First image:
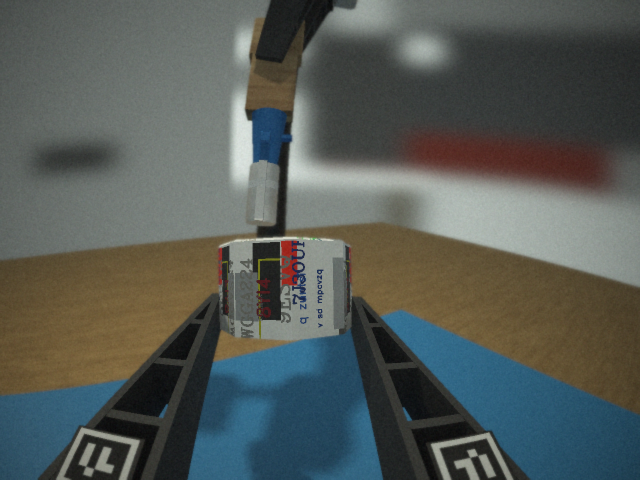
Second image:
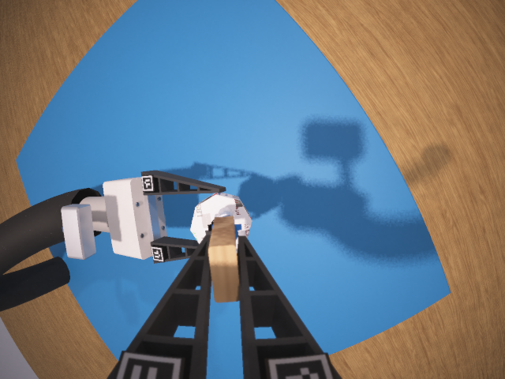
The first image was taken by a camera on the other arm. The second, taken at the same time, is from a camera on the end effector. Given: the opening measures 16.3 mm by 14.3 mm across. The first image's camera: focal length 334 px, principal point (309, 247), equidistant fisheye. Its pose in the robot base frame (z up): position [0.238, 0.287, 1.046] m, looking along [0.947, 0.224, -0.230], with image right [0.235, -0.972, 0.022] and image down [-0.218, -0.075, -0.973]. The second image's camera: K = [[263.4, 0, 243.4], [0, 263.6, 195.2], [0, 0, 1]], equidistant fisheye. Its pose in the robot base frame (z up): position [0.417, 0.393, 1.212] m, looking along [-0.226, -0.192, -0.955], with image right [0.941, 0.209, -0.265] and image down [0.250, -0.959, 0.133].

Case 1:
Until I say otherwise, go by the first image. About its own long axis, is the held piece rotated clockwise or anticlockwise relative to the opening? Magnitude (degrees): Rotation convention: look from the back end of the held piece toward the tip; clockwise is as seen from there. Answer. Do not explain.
clockwise, 4°
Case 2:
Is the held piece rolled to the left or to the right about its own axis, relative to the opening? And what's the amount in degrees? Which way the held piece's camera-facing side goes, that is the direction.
left, 4°
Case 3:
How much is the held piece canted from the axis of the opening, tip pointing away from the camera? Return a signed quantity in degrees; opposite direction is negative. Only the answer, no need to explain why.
0
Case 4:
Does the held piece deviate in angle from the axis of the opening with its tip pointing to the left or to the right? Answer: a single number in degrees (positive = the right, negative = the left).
-4
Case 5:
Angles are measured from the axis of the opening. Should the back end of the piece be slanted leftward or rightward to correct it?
It should be slanted leftward.
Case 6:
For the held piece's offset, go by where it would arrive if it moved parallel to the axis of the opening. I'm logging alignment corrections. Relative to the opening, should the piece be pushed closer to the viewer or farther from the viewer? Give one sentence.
It should be pushed closer to the viewer.
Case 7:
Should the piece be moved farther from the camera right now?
No
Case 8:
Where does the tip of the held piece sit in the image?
(260, 223)
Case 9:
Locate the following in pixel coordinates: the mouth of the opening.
(286, 244)
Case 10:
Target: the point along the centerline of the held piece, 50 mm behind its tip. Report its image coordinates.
(269, 112)
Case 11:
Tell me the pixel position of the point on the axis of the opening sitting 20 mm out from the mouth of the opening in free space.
(286, 193)
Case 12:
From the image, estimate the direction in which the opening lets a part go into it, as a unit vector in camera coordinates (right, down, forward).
[0.02, 1.00, -0.09]
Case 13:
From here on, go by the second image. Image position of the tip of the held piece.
(225, 214)
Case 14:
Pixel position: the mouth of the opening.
(219, 226)
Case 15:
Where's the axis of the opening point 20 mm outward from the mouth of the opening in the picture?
(218, 232)
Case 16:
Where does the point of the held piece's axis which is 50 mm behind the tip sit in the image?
(225, 234)
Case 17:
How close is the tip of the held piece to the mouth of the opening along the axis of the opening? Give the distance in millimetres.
9.2 mm
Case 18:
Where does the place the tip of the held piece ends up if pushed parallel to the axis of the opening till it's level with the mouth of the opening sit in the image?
(226, 213)
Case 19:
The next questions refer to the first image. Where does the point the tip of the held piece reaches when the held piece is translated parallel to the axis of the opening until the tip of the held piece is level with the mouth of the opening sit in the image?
(260, 246)
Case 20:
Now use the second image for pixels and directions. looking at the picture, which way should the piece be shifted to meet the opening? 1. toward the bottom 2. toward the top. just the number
1
